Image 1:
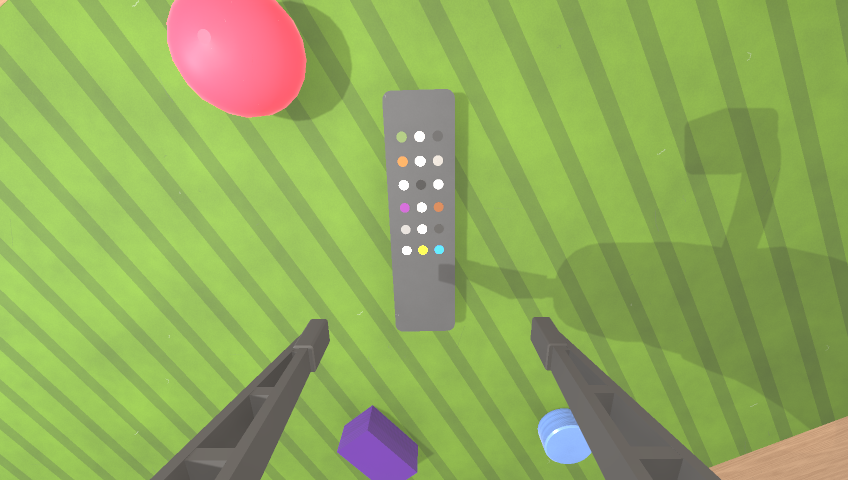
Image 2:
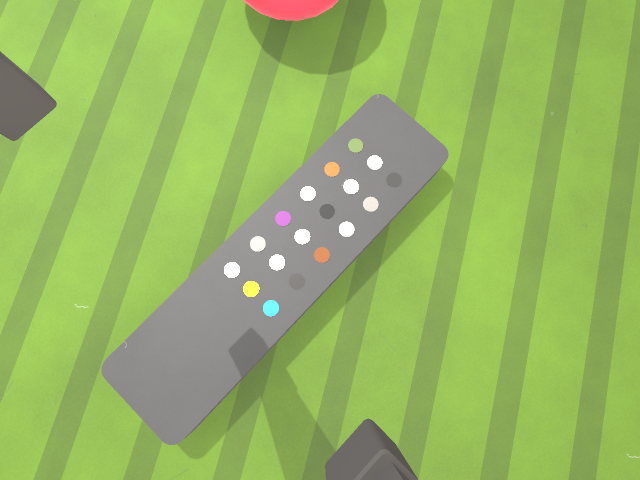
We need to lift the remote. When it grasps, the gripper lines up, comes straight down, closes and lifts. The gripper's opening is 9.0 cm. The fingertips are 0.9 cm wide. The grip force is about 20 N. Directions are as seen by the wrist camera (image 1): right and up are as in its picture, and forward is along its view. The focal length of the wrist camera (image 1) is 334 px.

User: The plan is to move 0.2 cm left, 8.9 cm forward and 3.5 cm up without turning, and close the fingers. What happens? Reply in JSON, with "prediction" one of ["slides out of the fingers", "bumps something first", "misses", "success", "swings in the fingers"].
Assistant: {"prediction": "misses"}

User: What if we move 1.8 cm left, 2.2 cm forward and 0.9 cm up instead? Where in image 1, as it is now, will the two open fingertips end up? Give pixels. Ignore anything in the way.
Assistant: [306, 301] and [481, 299]

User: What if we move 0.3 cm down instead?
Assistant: [329, 338] and [530, 336]

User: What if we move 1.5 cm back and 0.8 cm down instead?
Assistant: [318, 361] and [542, 359]

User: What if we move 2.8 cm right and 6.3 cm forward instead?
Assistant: [401, 303] and [543, 302]
